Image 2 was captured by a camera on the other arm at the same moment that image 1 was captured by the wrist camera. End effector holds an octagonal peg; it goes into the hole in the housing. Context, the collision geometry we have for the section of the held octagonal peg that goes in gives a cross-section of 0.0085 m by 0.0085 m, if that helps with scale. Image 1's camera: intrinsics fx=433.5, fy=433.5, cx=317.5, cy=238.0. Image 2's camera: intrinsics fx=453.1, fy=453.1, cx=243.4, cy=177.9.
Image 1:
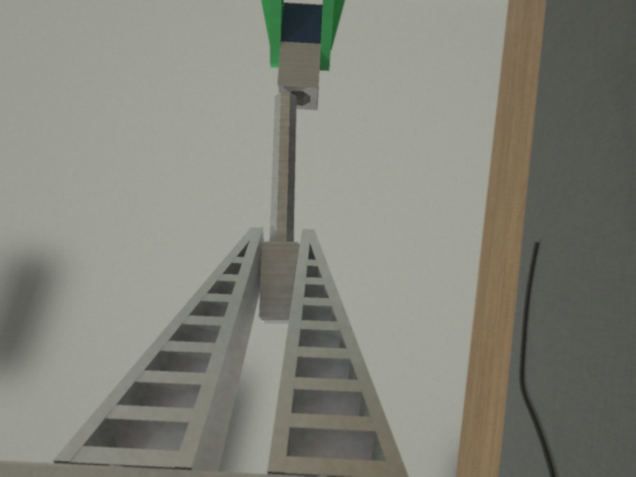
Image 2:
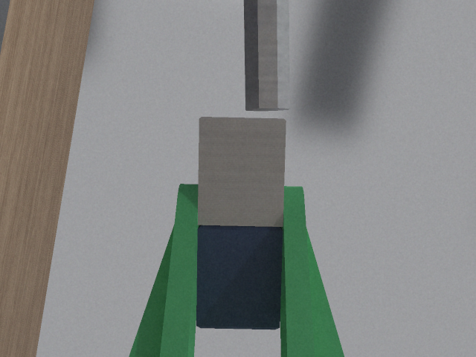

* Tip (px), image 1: [285, 98]
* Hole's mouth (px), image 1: [298, 98]
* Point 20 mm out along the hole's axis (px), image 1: [295, 142]
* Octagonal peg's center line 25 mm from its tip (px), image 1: [284, 155]
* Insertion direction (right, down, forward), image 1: [0.04, -0.96, 0.28]
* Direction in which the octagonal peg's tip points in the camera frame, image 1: [0.00, -0.96, 0.28]
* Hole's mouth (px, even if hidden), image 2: [242, 119]
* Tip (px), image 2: [267, 109]
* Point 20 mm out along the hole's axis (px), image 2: [244, 17]
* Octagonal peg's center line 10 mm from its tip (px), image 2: [266, 57]
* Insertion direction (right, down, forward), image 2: [-0.02, 1.00, 0.08]
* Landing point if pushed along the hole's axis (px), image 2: [266, 119]
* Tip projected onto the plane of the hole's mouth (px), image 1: [286, 94]
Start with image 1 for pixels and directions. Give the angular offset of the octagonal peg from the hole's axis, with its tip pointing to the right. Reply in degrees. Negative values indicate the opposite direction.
-2.2
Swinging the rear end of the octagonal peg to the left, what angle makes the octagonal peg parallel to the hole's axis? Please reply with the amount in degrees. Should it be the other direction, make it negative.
2.2
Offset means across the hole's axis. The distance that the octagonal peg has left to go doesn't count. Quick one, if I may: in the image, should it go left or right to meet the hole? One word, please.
right
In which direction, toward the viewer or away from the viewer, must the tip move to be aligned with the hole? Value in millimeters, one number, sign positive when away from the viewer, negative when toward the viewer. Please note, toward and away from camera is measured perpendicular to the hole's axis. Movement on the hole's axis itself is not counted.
1.8
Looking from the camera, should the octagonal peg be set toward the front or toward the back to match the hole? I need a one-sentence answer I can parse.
It should be set toward the back.
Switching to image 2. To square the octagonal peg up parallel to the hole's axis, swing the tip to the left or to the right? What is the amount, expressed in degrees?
2.2° left
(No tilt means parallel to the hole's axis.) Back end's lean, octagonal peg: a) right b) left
b
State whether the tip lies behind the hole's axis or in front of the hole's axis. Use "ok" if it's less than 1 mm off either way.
In front
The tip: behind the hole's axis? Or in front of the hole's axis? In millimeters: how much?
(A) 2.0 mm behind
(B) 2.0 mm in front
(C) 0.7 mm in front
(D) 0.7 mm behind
B
